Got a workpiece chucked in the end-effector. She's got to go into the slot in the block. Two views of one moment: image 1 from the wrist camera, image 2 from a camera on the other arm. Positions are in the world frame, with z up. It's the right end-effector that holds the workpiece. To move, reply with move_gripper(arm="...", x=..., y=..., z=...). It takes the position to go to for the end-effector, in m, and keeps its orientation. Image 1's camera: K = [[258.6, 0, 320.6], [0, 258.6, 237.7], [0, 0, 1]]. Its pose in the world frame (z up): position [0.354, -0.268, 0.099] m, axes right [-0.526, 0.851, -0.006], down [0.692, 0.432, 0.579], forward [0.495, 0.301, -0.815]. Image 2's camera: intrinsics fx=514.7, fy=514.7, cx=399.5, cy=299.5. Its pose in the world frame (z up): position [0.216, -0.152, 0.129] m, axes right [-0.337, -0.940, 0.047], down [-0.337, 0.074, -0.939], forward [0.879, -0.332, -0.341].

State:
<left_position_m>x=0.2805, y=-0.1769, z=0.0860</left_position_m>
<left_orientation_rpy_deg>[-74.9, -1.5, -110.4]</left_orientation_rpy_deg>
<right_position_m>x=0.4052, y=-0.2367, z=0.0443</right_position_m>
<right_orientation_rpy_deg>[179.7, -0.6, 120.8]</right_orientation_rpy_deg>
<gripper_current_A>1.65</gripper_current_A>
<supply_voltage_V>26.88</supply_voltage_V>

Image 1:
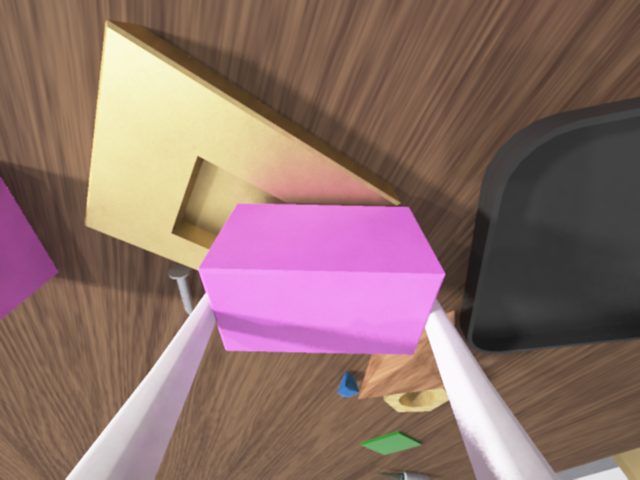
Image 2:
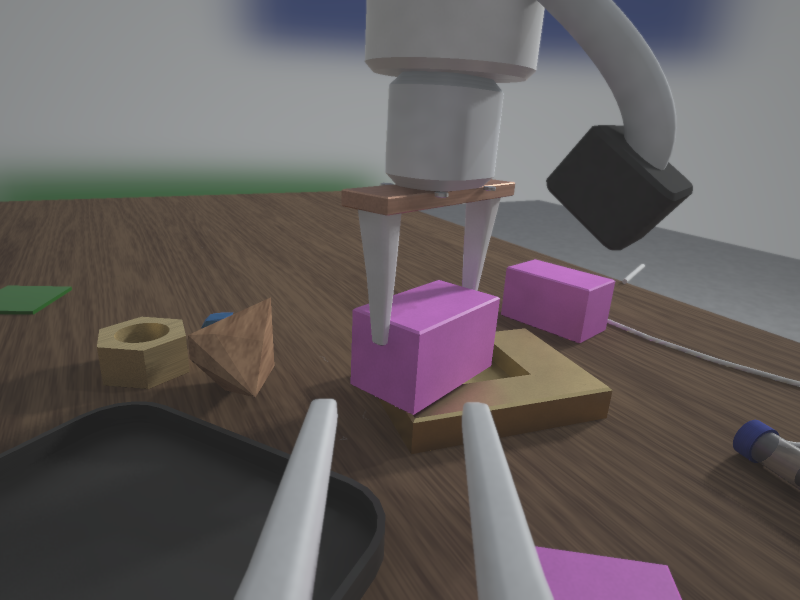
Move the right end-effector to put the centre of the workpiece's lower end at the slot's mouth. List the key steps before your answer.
Now at x=0.4052, y=-0.2367, z=0.0443
Move by x=0.0107, y=-0.0212, z=-0.0025
x: 0.4052 + 0.0107 = 0.4159
y: -0.2367 - 0.0212 = -0.2579
z: 0.0443 - 0.0025 = 0.0418
=> move_gripper(arm="right", x=0.4159, y=-0.2579, z=0.0418)

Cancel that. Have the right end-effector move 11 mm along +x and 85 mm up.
move_gripper(arm="right", x=0.4162, y=-0.2367, z=0.1293)
